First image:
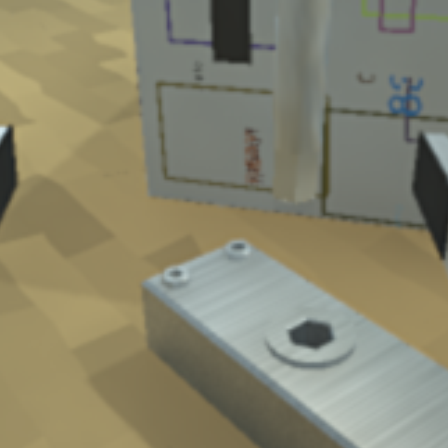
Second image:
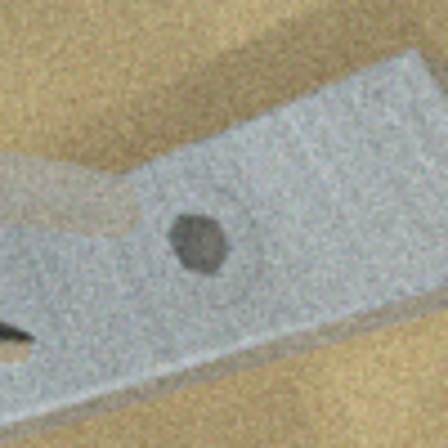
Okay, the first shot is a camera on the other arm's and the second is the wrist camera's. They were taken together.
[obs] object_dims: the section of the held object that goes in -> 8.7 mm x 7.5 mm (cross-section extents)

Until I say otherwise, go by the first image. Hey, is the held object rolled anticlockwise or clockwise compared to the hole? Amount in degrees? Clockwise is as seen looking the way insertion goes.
Clockwise, 8°

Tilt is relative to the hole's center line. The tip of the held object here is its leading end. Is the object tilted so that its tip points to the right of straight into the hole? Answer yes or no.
no

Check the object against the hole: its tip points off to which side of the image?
Left

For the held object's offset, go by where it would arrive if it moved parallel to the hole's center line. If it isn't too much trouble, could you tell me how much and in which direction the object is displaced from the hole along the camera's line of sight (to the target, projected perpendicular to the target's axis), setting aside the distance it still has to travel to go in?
2.3 mm away from the camera

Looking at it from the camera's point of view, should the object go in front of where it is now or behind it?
front

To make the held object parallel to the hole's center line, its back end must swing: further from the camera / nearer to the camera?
Further

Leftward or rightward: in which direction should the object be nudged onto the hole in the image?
Rightward

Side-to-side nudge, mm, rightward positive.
3.1 mm
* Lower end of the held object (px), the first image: (293, 193)
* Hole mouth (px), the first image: (311, 333)
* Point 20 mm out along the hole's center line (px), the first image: (311, 242)
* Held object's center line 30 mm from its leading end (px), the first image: (302, 31)
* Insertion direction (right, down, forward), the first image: [0.04, 0.90, 0.43]
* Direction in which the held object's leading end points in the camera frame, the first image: [-0.02, 0.89, 0.46]
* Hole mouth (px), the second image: (196, 242)
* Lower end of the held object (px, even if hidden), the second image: (115, 204)
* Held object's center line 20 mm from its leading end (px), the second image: (24, 191)
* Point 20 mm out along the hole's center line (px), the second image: (126, 227)
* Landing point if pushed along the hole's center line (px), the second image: (217, 227)
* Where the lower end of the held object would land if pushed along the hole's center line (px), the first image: (294, 325)

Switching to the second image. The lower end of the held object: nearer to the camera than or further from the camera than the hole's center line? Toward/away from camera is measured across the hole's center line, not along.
Nearer

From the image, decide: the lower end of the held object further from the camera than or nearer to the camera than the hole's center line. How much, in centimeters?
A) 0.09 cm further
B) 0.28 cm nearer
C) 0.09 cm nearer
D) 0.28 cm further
B
